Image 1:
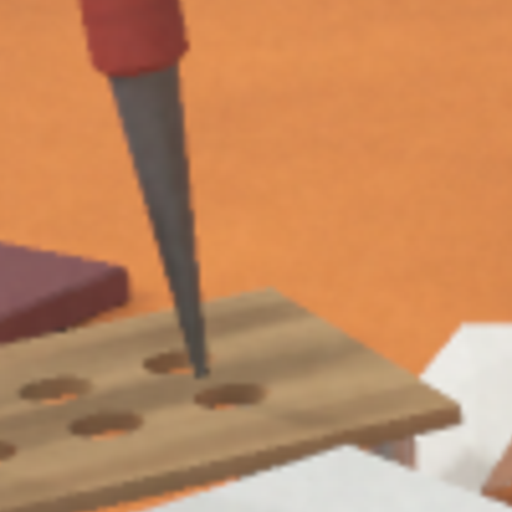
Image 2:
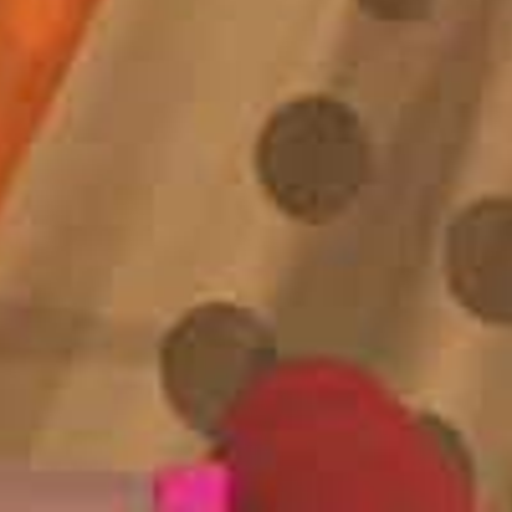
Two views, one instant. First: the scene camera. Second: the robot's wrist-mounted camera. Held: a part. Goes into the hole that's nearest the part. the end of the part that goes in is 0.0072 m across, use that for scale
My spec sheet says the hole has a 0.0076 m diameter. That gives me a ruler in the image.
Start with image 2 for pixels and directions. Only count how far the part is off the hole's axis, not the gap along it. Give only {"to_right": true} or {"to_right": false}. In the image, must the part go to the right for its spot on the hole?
{"to_right": false}
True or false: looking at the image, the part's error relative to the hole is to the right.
True
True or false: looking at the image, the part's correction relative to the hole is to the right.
False
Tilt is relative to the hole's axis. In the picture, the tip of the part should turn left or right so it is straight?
right
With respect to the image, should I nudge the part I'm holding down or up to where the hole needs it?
down
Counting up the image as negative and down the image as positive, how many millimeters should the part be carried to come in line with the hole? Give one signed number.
+1 mm
